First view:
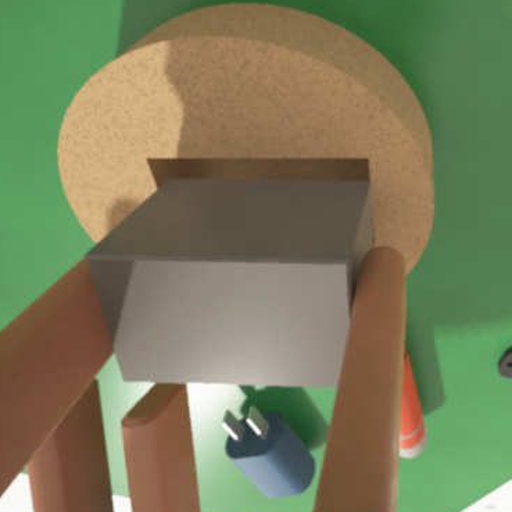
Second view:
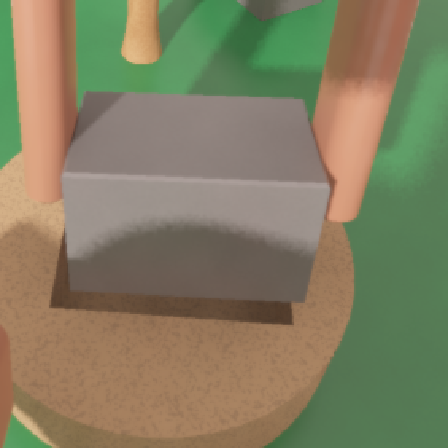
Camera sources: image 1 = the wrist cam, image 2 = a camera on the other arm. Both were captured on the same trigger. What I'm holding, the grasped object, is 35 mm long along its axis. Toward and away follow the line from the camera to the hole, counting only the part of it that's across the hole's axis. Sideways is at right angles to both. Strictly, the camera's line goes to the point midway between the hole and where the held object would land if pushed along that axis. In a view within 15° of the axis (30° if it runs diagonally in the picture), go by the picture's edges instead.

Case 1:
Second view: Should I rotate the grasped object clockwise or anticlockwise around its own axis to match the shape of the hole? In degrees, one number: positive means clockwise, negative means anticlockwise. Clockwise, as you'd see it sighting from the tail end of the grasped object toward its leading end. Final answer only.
0

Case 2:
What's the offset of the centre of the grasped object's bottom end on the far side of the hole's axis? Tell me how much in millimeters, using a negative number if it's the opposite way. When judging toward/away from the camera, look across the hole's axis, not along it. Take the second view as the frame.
-2

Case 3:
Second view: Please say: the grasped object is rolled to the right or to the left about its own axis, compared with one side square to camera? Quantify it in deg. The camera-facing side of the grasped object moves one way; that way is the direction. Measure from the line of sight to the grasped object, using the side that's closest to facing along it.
right, 3°

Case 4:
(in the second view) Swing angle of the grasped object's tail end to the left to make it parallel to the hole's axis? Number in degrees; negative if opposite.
-2

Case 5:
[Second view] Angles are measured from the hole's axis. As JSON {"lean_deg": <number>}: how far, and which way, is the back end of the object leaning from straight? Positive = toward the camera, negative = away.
{"lean_deg": -10}

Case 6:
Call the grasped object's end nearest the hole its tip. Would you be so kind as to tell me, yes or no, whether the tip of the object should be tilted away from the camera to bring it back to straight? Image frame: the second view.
Yes

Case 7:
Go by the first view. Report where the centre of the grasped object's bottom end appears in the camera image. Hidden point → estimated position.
[277, 234]

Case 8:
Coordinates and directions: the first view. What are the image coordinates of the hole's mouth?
[269, 215]

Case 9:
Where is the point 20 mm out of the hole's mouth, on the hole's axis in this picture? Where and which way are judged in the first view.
[248, 268]

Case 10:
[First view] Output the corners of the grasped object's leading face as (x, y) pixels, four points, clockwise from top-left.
[173, 179], [368, 182], [373, 284], [195, 280]

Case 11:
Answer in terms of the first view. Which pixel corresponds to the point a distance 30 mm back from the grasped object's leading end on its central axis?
[236, 310]

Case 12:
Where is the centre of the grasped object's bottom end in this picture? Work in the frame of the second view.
[185, 246]

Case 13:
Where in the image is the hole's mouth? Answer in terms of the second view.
[172, 249]

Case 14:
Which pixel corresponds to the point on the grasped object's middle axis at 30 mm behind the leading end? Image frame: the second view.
[192, 150]

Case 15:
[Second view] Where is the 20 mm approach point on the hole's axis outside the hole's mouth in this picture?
[177, 199]

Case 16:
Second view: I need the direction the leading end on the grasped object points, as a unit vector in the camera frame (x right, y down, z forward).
[0.00, 0.82, 0.57]

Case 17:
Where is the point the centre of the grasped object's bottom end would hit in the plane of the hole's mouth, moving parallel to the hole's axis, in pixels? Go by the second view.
[184, 257]

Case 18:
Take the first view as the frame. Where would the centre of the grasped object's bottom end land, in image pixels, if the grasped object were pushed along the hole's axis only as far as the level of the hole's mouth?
[282, 221]

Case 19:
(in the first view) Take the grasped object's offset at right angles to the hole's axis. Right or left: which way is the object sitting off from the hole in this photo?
right

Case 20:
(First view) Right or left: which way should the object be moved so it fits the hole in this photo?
left

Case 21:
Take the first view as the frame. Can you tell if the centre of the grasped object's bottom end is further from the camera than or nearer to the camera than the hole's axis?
further

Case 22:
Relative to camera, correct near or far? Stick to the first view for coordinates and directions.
Near
